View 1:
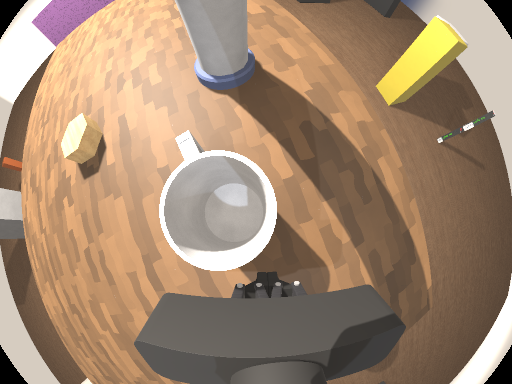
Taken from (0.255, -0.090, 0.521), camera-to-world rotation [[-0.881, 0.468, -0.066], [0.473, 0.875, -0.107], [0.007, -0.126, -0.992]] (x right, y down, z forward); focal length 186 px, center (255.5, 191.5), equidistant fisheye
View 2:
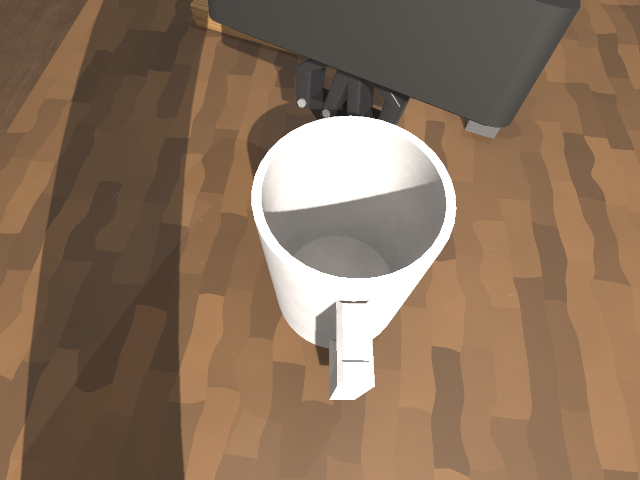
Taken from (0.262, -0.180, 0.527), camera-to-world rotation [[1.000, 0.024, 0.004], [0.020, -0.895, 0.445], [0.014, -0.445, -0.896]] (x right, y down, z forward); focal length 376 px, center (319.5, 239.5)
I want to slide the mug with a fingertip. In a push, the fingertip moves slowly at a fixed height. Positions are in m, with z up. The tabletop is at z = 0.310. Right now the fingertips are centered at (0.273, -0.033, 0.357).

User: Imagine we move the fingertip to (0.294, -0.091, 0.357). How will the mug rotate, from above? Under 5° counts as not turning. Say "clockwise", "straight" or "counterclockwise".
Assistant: clockwise
